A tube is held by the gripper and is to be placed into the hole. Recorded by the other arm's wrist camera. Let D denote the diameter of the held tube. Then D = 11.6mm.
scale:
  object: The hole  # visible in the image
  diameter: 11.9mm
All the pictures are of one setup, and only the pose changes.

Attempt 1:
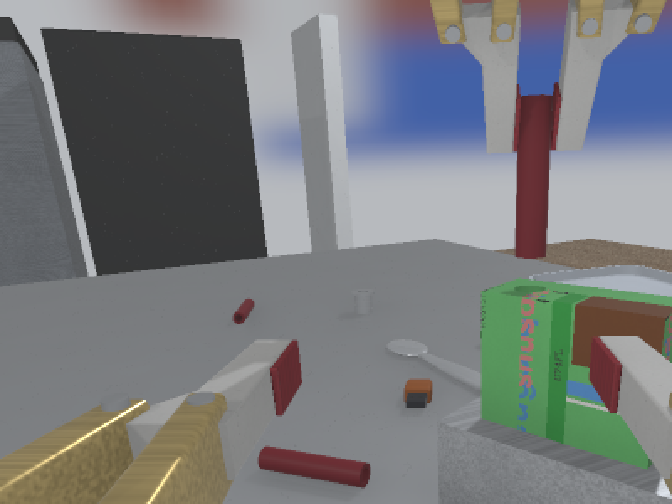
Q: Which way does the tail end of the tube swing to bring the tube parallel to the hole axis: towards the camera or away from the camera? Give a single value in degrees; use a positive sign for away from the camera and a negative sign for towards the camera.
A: -1
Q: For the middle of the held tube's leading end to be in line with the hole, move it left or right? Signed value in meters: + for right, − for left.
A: 0.0003
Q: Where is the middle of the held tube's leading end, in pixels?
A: [530, 256]
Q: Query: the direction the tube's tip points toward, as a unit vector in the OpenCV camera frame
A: [0.03, 0.95, 0.32]

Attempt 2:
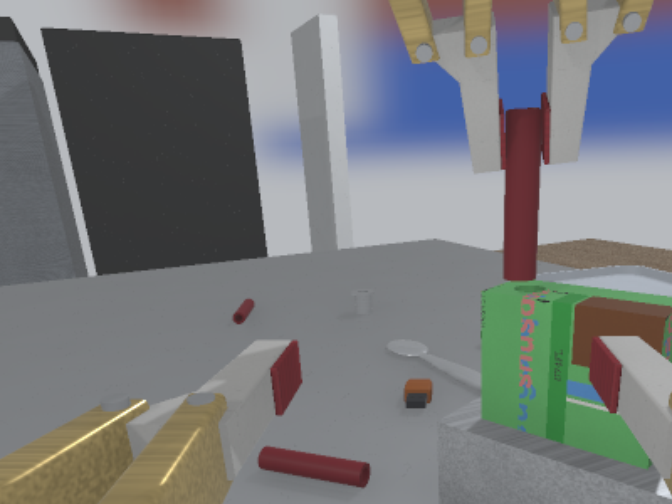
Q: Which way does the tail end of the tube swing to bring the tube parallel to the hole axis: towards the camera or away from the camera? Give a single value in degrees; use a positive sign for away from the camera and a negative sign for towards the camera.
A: 0
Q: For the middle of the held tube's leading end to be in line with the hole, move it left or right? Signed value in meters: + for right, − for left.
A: 0.0039
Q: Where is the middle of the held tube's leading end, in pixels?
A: [519, 278]
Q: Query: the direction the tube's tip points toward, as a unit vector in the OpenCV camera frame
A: [0.03, 0.94, 0.34]

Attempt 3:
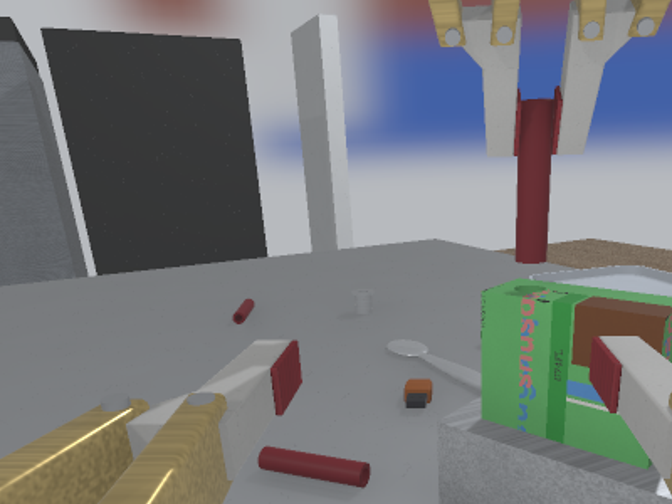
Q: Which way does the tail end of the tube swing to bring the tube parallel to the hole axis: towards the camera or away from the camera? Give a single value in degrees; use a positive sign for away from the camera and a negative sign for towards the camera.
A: 0
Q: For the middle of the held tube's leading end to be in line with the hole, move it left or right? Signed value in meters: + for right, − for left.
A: 0.0000
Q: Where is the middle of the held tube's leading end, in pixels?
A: [530, 260]
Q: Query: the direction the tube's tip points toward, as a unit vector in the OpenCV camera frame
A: [0.03, 0.94, 0.34]
